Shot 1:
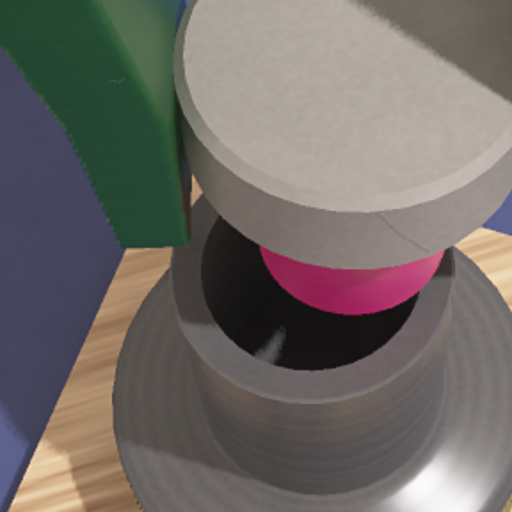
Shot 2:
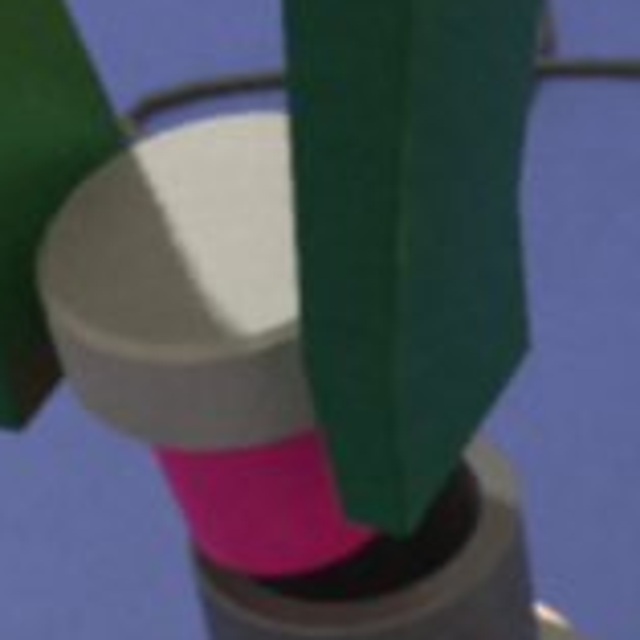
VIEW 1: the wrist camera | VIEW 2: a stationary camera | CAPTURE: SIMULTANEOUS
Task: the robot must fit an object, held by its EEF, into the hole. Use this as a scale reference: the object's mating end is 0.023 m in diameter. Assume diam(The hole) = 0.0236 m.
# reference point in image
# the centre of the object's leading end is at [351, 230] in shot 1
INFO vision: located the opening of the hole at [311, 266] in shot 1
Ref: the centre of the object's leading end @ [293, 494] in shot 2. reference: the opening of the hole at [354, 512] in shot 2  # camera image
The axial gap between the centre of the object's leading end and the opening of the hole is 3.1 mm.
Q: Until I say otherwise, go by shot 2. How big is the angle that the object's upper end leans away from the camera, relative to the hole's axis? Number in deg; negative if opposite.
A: -2
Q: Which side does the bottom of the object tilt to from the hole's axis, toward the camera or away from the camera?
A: away
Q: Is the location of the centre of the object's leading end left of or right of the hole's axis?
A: left
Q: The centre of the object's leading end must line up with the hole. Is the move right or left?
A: right
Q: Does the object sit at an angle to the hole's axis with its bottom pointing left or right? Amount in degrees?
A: right, 3 deg
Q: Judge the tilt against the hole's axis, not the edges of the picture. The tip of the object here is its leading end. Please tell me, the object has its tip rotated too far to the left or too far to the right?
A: Too far to the right.
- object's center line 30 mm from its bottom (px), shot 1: [356, 60]
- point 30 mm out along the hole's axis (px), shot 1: [299, 121]
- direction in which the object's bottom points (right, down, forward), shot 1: [0.02, 0.55, 0.84]
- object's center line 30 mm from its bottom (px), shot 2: [225, 242]
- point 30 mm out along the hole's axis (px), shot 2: [308, 253]
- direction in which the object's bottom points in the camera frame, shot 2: [0.11, 0.79, 0.61]
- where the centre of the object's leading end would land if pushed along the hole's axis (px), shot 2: [298, 519]
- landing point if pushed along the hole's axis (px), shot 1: [352, 243]
